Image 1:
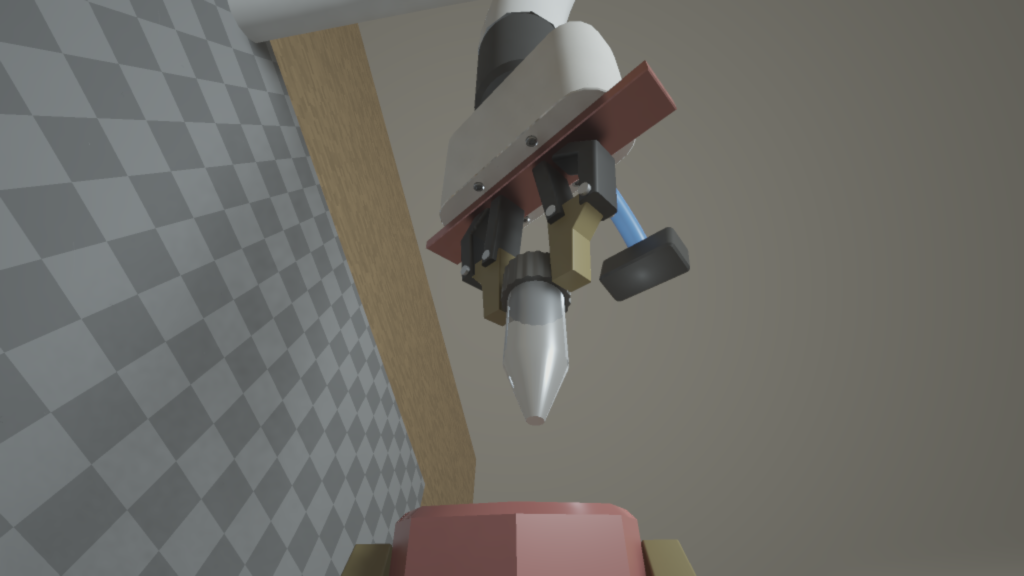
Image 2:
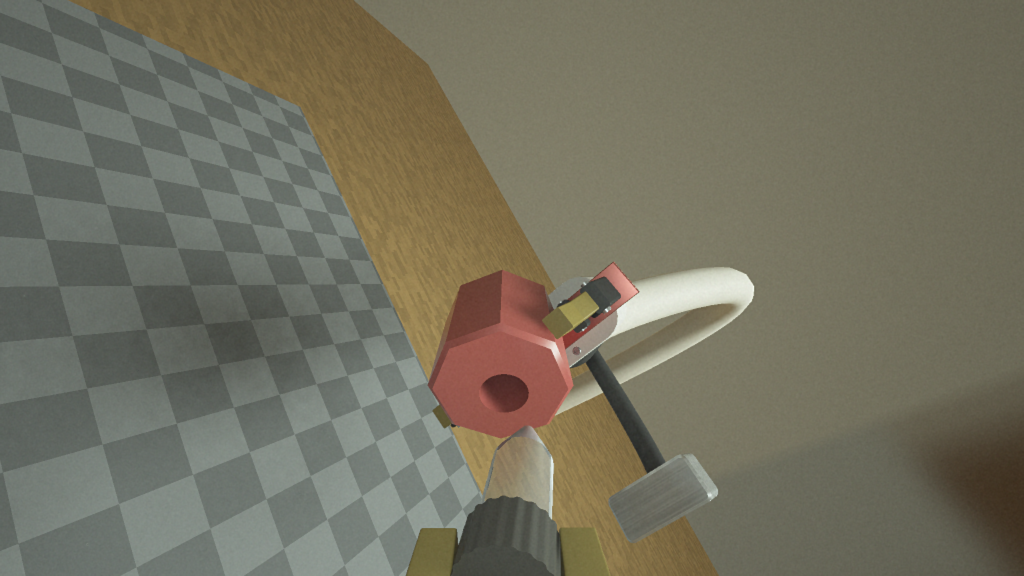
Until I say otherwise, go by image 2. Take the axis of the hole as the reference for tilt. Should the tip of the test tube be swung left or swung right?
It should be swung left.
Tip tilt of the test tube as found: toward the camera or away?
As found, the tip is tilted 13° away from the camera.
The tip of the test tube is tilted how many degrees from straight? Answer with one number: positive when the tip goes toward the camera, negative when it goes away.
-13°
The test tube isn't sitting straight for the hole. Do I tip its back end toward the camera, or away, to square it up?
Away
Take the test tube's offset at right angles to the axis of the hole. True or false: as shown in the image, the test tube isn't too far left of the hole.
True
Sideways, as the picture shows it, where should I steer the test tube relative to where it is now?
Further left
